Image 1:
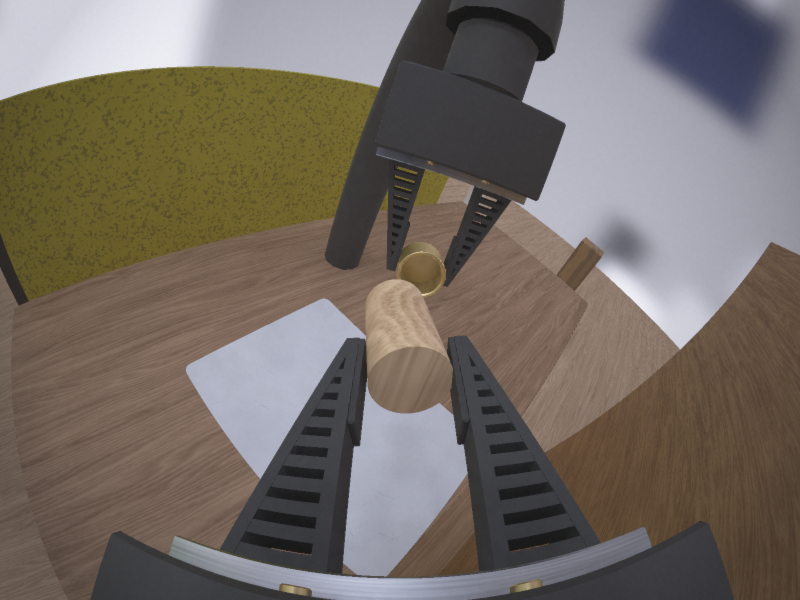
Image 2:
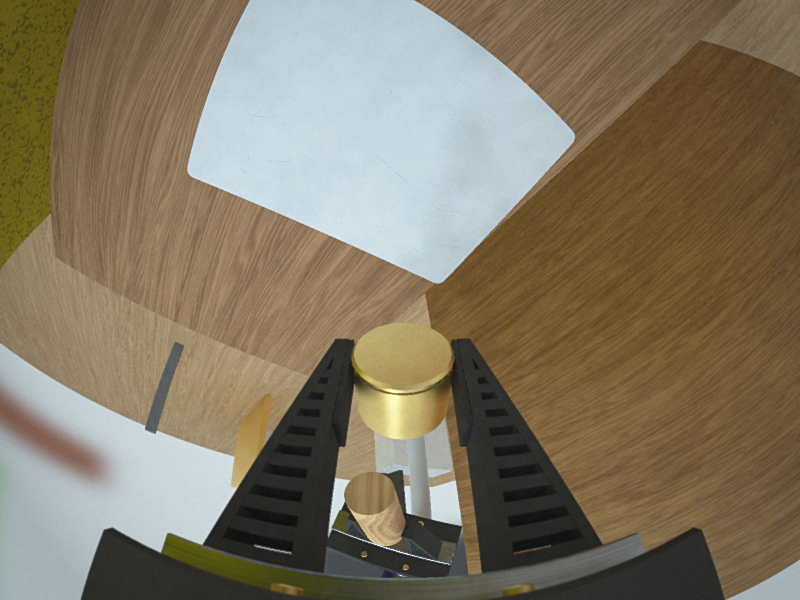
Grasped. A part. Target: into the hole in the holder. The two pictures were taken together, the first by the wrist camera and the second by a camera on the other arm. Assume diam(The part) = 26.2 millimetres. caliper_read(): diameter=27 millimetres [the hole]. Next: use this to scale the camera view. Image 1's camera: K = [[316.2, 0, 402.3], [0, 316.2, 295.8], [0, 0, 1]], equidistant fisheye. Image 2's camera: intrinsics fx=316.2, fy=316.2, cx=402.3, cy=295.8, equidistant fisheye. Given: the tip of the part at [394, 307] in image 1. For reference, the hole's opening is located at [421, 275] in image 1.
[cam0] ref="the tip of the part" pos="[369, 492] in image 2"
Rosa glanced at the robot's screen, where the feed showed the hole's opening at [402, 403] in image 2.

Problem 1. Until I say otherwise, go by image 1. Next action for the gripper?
Tilt the part's tail end 7° left, pivoting on its tip. Shift the part 14 mm right and 11 mm away from the camera. Then guide it straight in.
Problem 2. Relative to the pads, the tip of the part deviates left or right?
Left
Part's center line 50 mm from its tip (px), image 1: [410, 378]
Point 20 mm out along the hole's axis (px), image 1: [422, 287]
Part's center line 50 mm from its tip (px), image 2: [385, 526]
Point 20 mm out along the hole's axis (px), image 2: [402, 435]
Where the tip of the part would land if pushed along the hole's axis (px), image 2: [354, 415]
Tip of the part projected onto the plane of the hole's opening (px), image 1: [398, 260]
